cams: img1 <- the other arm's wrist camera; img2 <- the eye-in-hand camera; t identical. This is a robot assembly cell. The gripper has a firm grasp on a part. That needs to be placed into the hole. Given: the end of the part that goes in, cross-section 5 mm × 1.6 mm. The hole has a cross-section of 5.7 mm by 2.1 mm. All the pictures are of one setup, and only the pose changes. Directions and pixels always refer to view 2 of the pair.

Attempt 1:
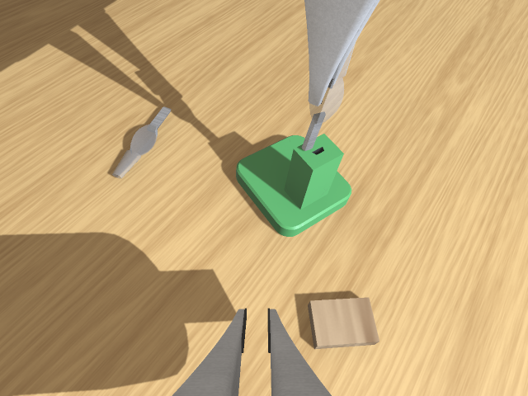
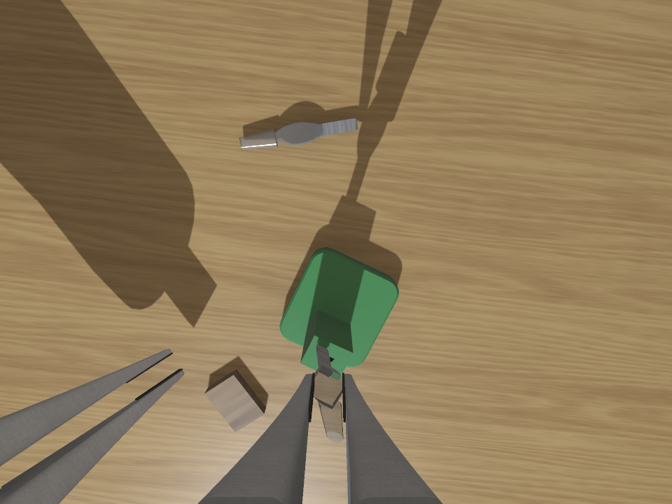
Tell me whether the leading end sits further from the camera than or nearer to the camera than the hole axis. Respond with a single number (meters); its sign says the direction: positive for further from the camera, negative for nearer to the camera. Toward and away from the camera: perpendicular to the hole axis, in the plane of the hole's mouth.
-0.0042
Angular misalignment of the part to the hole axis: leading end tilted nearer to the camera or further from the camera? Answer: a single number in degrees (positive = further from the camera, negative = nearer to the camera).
-2
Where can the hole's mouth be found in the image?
(326, 358)
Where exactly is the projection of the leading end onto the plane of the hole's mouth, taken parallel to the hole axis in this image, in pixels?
(321, 347)

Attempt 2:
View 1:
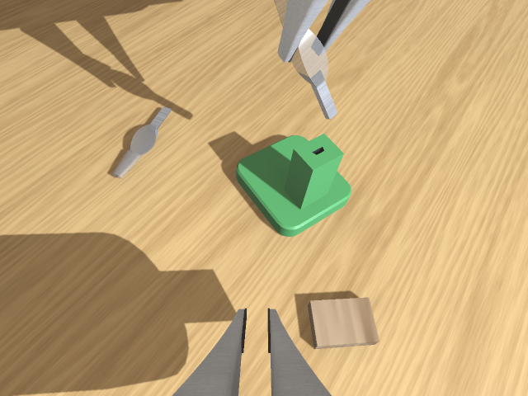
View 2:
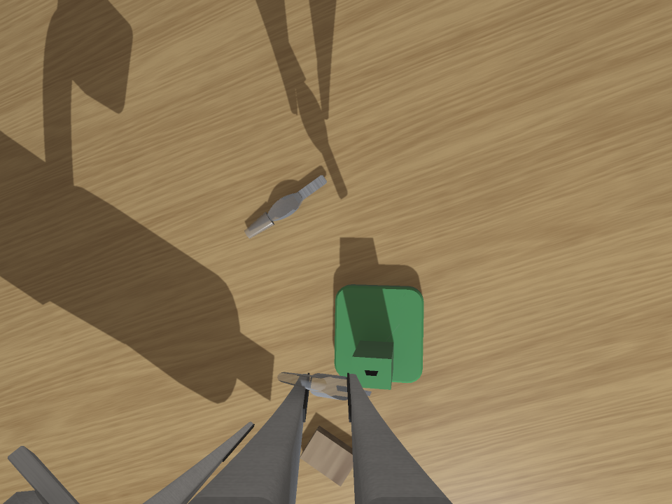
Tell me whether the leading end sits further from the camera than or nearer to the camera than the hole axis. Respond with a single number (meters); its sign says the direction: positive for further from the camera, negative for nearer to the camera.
0.0011
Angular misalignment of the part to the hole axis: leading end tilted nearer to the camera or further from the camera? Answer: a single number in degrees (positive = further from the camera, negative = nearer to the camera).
17
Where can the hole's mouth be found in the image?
(371, 373)
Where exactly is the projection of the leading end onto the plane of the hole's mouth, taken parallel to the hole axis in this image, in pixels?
(371, 375)

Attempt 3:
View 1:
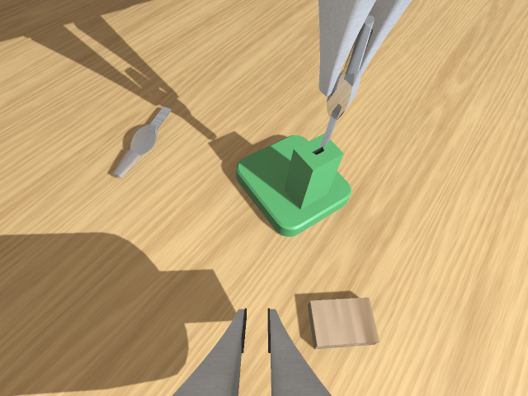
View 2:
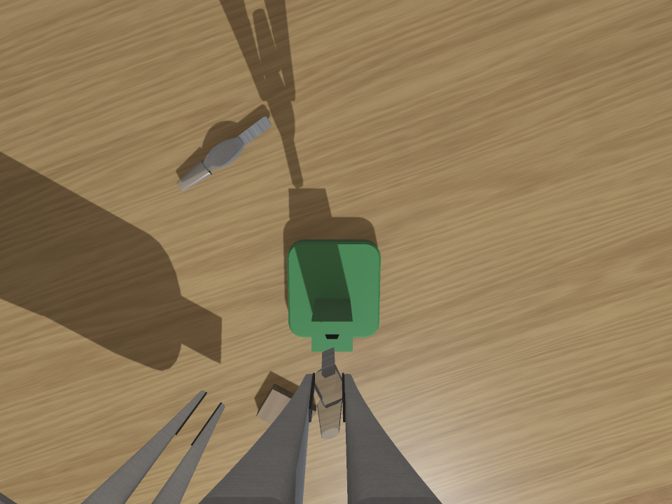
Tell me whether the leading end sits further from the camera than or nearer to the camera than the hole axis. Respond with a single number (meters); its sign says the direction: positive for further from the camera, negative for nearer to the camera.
0.0025
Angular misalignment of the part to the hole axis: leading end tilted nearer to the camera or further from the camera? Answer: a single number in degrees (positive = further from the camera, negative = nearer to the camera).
0
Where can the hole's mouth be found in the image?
(332, 336)
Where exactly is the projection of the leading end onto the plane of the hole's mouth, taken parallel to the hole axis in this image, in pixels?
(329, 342)

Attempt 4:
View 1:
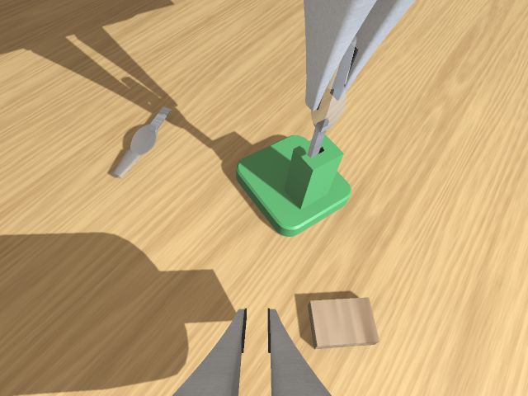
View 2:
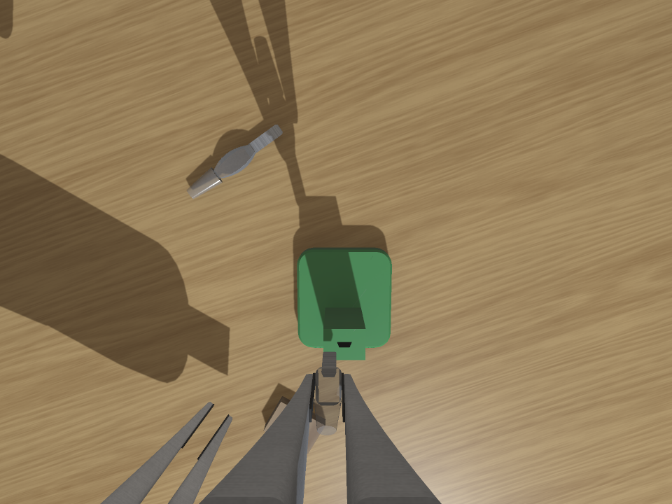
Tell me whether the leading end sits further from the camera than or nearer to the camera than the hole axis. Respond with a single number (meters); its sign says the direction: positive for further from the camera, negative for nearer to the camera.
0.0021
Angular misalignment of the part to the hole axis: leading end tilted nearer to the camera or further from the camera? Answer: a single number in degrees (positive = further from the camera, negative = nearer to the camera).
-1
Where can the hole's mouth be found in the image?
(344, 344)
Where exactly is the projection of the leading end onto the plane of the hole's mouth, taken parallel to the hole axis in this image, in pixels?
(329, 350)

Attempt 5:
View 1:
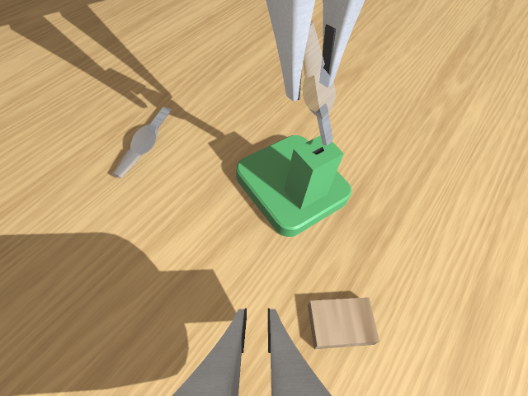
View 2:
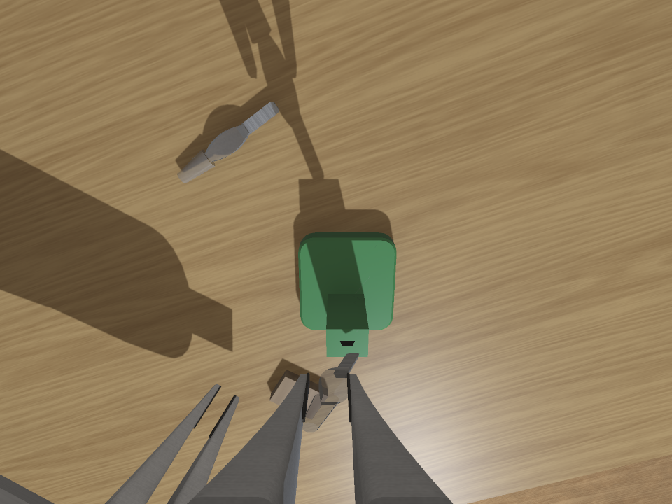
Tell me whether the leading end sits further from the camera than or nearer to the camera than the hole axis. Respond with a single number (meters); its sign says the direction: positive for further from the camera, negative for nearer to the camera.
0.0017
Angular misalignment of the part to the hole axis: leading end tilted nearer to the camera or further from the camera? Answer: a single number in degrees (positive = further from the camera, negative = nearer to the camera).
14
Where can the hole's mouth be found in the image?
(347, 343)
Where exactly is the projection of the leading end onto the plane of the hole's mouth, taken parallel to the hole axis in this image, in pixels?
(353, 346)
